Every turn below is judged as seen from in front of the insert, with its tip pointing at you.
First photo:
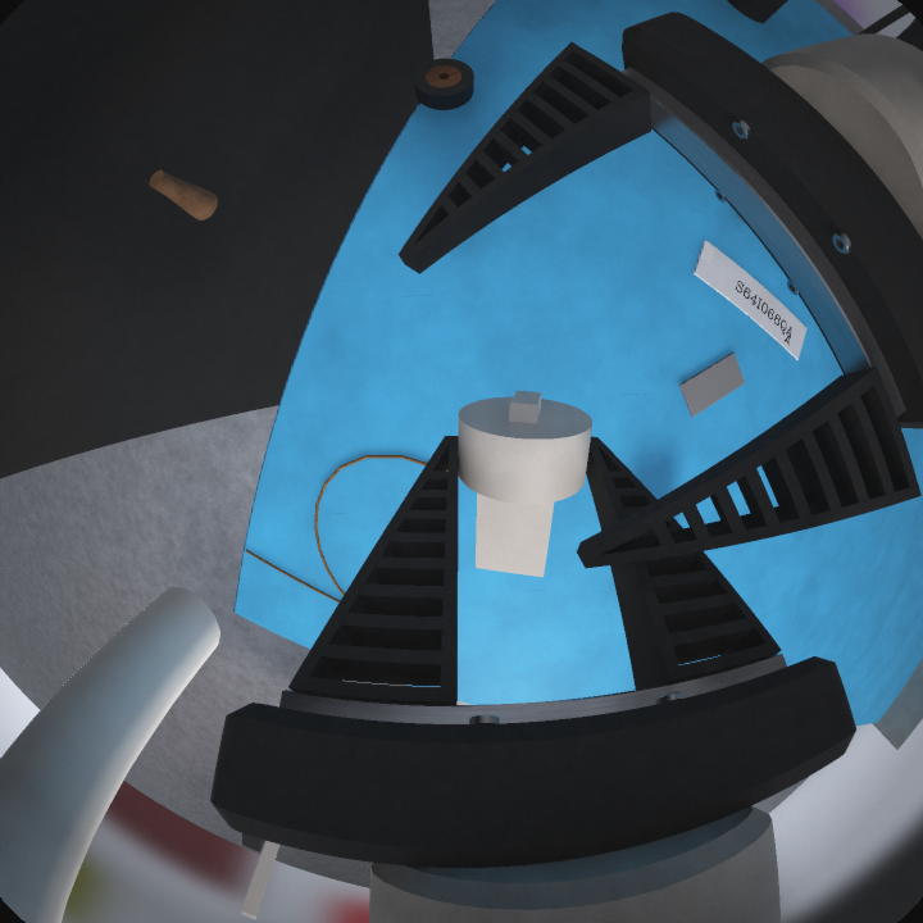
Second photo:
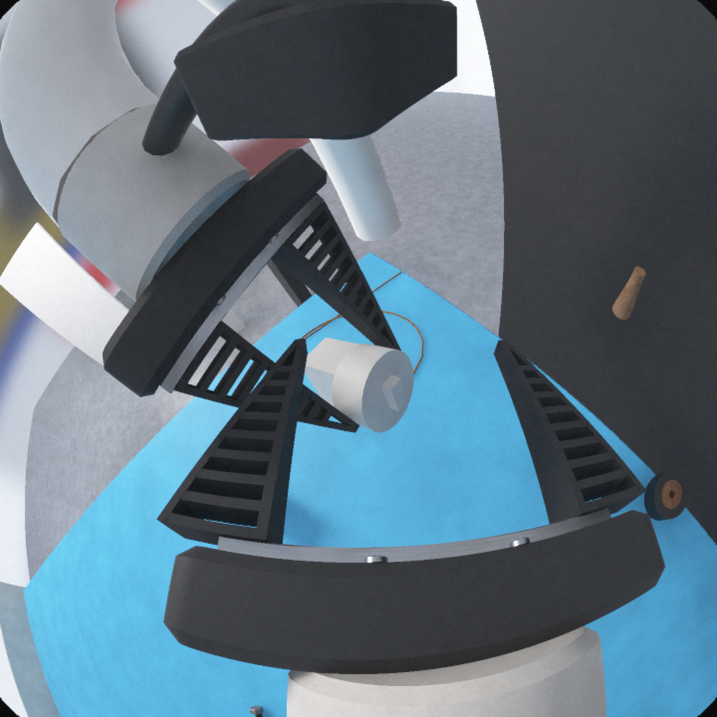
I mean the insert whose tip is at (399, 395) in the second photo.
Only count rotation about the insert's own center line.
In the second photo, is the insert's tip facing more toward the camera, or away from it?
toward
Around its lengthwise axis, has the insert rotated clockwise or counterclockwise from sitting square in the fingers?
clockwise
